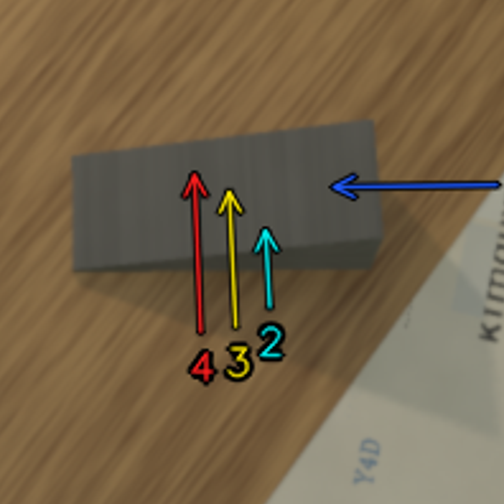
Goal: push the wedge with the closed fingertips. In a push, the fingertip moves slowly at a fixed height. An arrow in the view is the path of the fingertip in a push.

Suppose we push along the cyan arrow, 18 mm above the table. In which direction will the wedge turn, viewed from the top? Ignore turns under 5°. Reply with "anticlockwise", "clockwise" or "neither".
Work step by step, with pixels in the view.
The push goes from (269, 307) to (265, 230).
In the view, it goes mostly up.
The center of mass is at (262, 201). Projected to the push's height, it's at (263, 195).
The push's line passes through the center of mass.
Pushing up, through the center of mass, slides it with almost no turn.
Answer: neither
